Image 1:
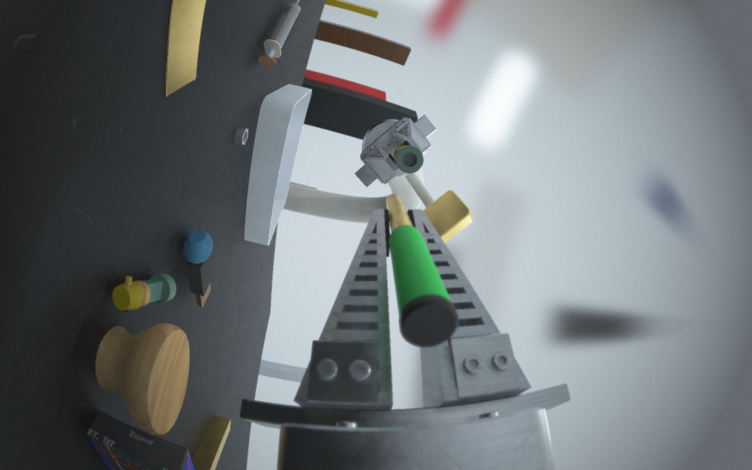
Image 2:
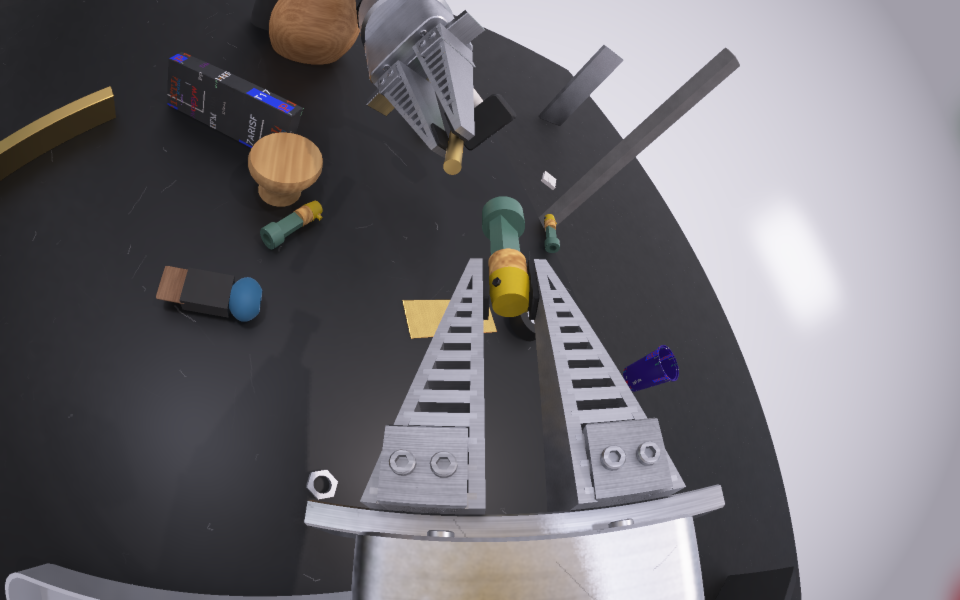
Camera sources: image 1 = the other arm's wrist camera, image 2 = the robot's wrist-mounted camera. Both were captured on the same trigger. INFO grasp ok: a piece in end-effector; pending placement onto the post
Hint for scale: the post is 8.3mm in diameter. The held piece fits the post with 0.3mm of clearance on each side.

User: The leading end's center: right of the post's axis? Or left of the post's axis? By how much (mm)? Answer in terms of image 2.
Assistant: Right, 22.3 mm

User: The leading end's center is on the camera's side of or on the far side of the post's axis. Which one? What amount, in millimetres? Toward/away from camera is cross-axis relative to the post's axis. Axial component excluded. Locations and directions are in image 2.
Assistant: Far side, 7.8 mm

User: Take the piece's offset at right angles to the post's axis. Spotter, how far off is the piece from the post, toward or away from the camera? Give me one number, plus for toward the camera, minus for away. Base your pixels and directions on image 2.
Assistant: -7.8 mm
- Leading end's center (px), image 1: (409, 159)
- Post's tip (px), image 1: (393, 201)
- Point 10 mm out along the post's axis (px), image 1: (392, 198)
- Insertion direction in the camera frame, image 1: [0.01, 0.32, -0.95]
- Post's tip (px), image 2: (452, 167)
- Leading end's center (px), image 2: (502, 213)
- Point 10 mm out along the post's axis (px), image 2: (450, 177)
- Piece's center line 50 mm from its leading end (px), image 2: (510, 303)
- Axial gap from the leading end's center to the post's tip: 26.5 mm
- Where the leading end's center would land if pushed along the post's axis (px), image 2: (499, 182)
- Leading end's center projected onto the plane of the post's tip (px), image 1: (416, 163)
